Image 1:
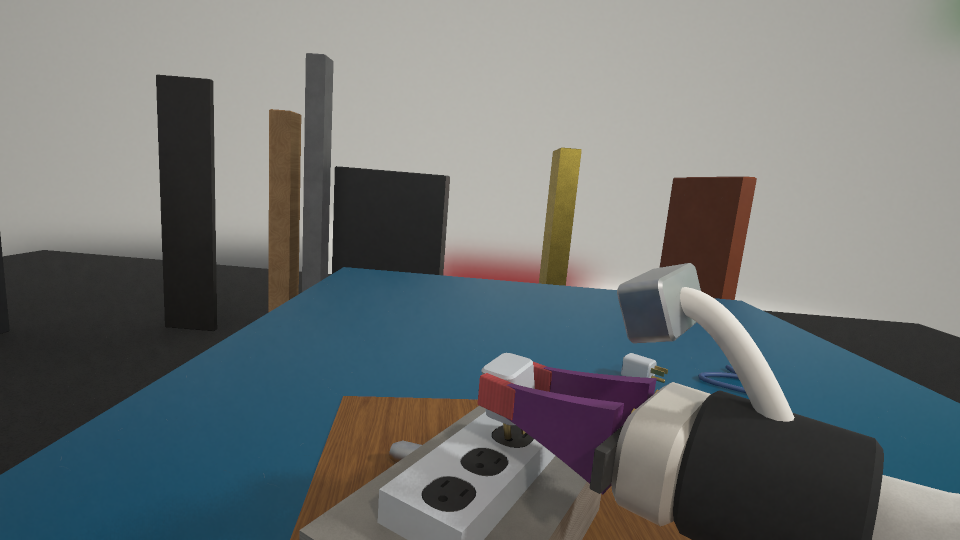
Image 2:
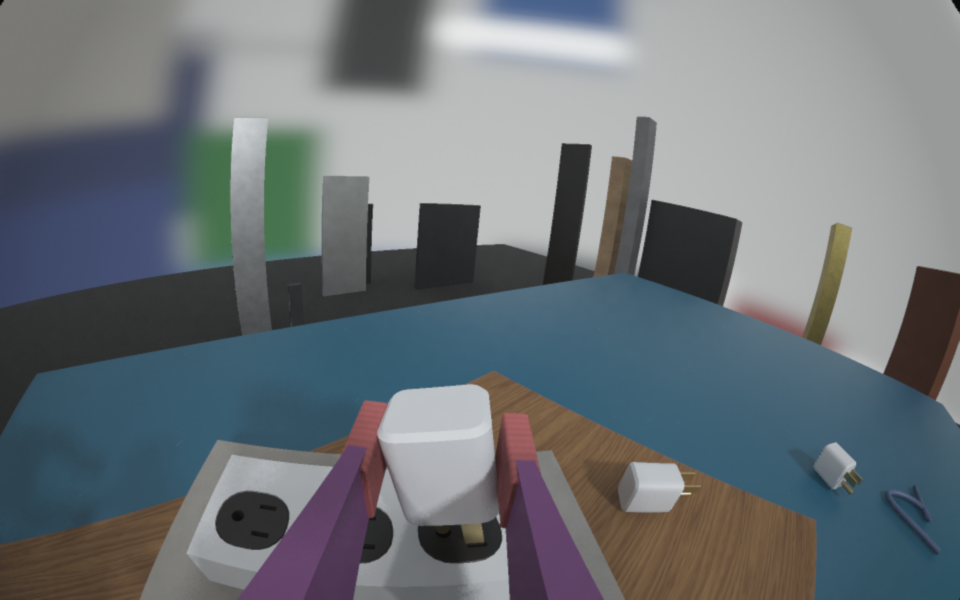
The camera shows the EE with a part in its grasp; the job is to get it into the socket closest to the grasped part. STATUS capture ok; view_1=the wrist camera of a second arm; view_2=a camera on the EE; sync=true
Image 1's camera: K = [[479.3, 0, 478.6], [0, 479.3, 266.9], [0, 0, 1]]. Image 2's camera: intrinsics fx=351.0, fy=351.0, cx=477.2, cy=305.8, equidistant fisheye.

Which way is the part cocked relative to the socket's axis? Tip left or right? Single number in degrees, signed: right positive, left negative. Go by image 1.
9
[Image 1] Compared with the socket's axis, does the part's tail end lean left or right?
Left
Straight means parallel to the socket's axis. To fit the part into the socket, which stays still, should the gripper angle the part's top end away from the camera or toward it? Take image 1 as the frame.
Angle the top end 8 degrees away from the camera.
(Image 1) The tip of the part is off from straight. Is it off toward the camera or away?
away
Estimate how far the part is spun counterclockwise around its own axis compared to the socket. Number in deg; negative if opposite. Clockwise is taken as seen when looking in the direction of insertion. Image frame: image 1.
-8
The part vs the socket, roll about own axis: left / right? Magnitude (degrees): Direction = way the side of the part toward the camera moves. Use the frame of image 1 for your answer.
Left, 8°
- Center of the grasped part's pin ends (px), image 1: (513, 433)
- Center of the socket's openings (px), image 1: (512, 435)
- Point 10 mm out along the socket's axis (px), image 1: (514, 421)
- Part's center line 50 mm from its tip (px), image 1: (507, 367)
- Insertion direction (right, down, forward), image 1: [-0.08, 0.98, 0.18]
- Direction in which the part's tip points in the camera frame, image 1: [0.09, 0.95, 0.29]
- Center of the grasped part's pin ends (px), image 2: (459, 528)
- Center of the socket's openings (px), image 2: (460, 531)
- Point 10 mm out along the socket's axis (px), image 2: (462, 515)
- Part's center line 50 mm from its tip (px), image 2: (436, 415)
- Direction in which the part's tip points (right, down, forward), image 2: [0.10, 0.96, 0.28]
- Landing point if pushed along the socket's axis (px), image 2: (459, 531)
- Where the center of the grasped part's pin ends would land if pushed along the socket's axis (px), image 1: (512, 435)
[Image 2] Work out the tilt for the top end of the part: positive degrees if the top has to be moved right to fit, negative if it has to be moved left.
+12°
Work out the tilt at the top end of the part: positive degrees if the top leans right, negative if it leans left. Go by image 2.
-12°
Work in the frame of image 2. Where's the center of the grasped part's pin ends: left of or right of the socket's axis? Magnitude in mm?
Left, 0.1 mm
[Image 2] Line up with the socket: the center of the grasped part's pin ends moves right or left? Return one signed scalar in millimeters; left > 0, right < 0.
-0.1
